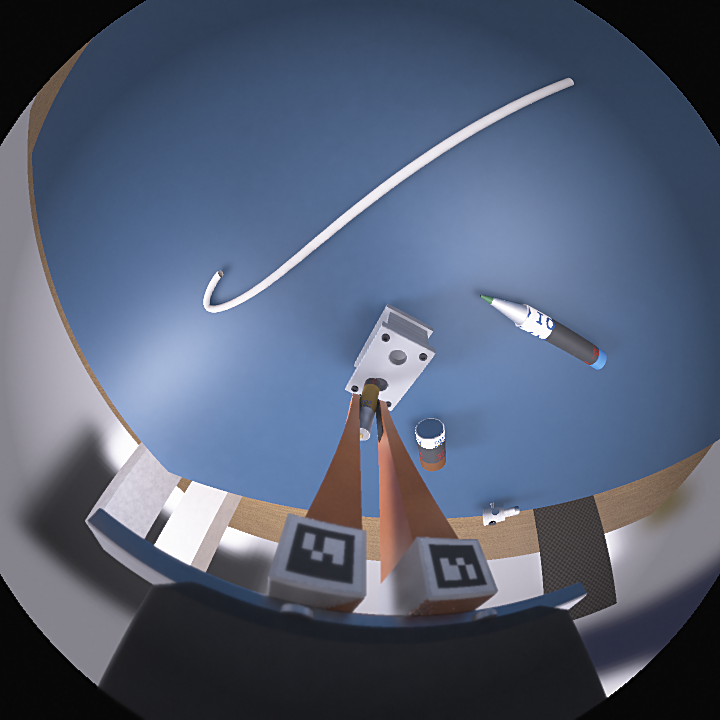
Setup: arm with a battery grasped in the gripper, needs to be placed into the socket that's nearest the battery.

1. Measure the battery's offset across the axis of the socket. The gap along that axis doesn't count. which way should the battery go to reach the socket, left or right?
right
